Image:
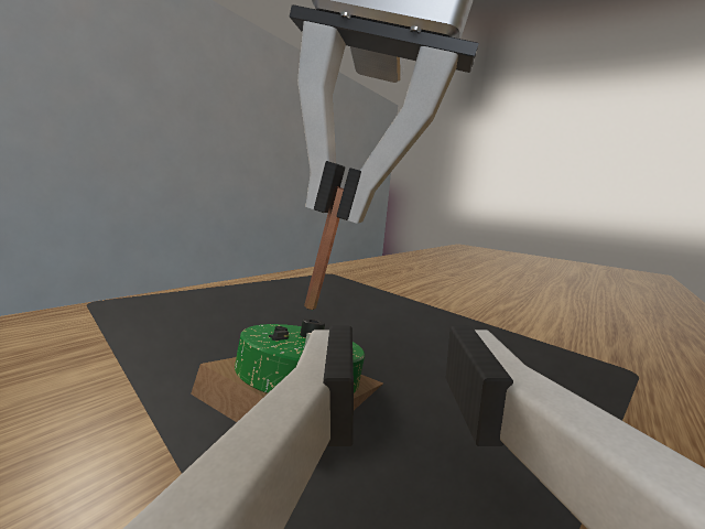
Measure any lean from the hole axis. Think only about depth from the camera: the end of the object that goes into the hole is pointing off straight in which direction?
Away from the camera
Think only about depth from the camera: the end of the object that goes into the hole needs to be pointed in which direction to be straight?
Toward the camera
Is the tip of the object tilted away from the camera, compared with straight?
Yes
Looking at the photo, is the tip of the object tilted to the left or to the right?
To the left.
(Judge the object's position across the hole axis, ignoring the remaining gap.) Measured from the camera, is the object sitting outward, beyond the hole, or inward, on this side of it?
Inward
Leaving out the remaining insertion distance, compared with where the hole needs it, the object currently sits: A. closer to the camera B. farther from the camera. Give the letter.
A
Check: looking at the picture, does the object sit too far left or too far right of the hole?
Too far left
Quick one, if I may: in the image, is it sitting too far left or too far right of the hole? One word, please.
left
